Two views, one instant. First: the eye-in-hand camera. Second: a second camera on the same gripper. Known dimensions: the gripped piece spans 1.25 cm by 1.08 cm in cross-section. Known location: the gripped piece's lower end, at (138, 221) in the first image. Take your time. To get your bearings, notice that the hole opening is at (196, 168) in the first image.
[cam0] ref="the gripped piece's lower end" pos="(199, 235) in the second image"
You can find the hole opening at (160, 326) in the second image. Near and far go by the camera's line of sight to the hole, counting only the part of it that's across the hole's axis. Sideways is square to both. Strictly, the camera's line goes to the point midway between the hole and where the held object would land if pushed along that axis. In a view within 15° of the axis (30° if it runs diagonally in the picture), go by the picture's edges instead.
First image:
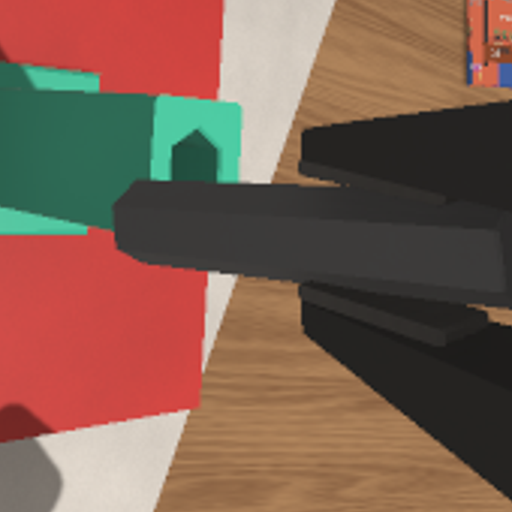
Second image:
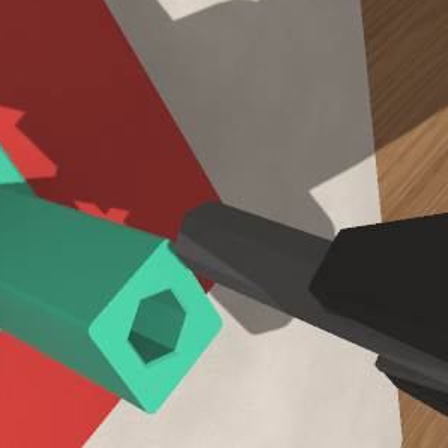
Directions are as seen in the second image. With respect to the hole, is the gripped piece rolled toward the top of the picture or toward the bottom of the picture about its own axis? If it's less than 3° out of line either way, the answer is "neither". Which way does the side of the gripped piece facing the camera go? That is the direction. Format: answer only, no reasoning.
Down
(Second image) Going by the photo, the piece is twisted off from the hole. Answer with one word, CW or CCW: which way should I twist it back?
CW
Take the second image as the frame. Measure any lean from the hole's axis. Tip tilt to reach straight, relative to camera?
3° away from the camera.
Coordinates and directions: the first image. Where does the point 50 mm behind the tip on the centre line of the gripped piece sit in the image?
(448, 245)
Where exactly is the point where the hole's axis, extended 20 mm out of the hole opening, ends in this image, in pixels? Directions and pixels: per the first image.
(295, 180)
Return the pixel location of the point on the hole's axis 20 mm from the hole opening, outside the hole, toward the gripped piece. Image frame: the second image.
(247, 365)
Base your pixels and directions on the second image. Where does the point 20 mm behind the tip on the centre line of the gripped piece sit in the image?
(292, 271)
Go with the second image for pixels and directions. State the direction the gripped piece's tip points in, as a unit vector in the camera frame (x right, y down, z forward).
[-0.65, -0.14, 0.74]
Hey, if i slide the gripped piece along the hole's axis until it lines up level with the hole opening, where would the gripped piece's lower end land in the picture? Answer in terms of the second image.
(190, 232)
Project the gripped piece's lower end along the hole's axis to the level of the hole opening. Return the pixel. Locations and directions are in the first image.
(128, 219)
